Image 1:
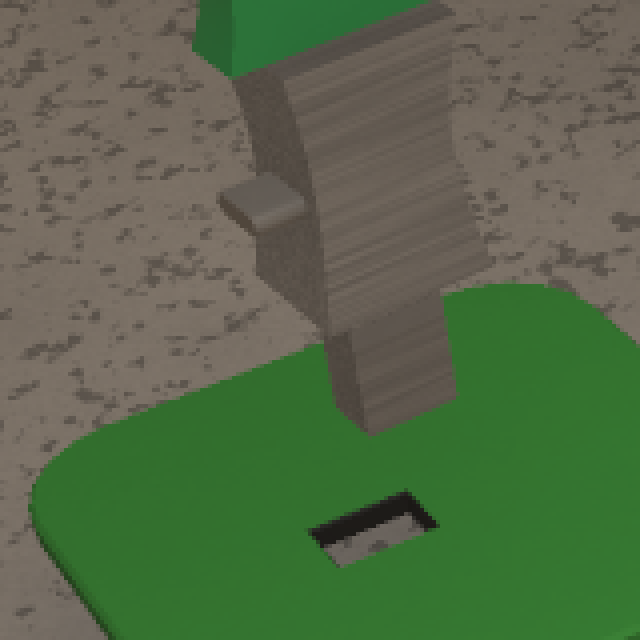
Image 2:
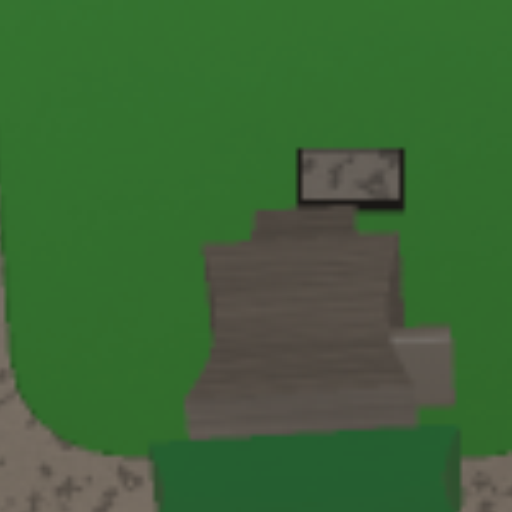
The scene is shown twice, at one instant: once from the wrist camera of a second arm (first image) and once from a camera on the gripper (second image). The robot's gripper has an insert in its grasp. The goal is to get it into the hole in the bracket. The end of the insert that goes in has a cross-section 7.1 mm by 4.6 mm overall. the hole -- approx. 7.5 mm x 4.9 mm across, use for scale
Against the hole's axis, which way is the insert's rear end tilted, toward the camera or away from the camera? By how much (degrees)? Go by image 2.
0°
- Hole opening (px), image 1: [373, 528]
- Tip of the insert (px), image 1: [397, 404]
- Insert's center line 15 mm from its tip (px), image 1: [364, 218]
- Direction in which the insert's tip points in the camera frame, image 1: [0.13, 0.83, 0.54]
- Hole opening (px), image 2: [351, 181]
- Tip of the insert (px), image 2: [306, 235]
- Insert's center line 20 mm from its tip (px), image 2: [306, 382]
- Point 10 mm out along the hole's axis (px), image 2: [354, 241]
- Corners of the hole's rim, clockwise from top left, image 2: [300, 151], [401, 151], [400, 211], [301, 211]
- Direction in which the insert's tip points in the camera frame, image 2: [0.00, -0.40, 0.91]
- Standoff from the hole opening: 9.1 mm
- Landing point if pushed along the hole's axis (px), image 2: [306, 181]
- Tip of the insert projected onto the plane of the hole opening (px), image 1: [415, 510]
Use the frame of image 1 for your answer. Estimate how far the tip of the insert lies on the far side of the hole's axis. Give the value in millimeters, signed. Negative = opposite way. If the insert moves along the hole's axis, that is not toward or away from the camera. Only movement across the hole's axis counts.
1.2
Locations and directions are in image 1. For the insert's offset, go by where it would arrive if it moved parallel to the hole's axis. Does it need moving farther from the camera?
No.
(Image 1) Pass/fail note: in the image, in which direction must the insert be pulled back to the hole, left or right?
Left
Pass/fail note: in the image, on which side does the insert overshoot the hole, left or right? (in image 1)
Right
